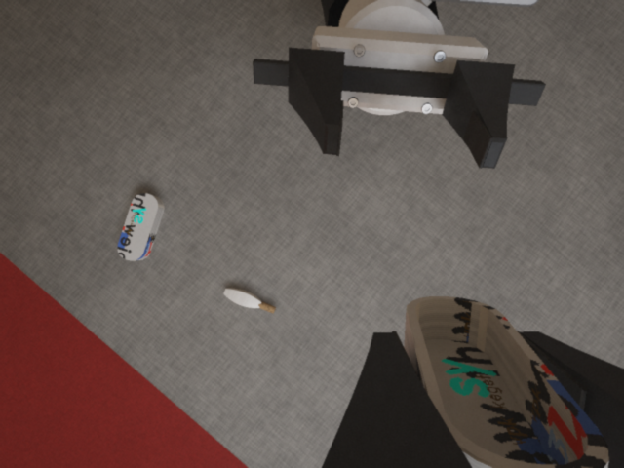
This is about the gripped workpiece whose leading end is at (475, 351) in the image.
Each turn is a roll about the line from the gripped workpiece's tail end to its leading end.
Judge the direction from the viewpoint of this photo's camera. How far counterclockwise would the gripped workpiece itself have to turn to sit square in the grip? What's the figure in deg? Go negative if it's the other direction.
9

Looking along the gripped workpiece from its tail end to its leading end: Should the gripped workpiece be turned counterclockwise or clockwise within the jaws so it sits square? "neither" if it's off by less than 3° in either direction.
clockwise

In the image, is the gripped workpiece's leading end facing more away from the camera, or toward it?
toward
